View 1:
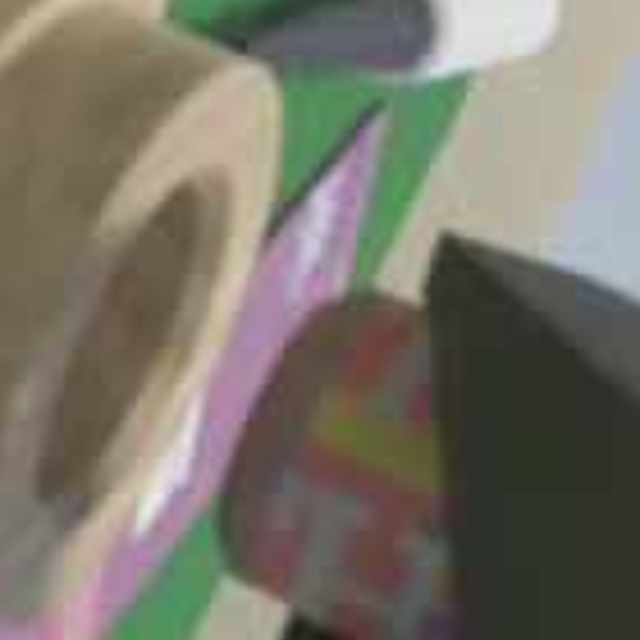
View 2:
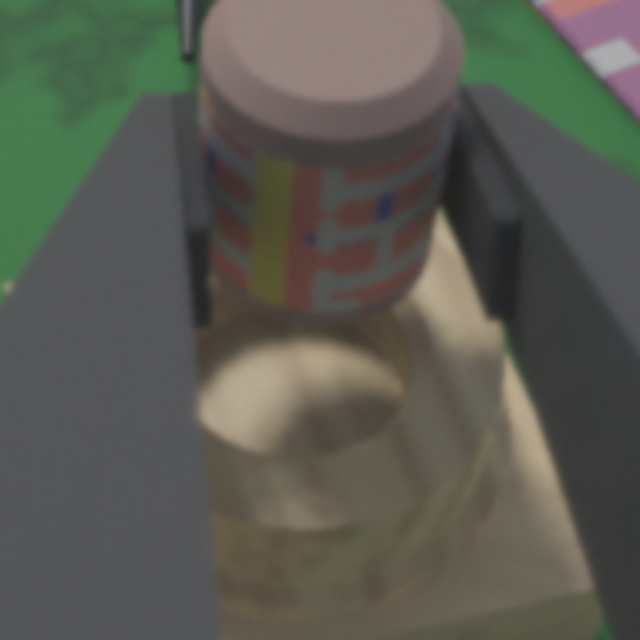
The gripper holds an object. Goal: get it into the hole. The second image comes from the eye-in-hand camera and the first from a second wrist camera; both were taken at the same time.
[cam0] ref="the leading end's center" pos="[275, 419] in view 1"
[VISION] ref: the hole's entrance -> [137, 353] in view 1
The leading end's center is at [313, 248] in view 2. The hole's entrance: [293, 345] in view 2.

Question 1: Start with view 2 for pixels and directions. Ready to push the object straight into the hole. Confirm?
Not yet. Shift the object 1 mm to the left and 4 mm nearer to the camera. Then push it straight in.
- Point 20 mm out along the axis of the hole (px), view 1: [423, 487]
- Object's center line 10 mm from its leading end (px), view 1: [415, 485]
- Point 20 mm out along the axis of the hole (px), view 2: [304, 203]
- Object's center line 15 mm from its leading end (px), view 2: [323, 133]
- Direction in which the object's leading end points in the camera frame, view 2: [0.03, 0.66, 0.75]
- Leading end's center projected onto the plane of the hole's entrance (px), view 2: [307, 308]
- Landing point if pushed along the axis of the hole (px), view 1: [154, 363]
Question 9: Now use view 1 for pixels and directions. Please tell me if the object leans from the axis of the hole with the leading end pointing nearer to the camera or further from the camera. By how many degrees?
0 deg
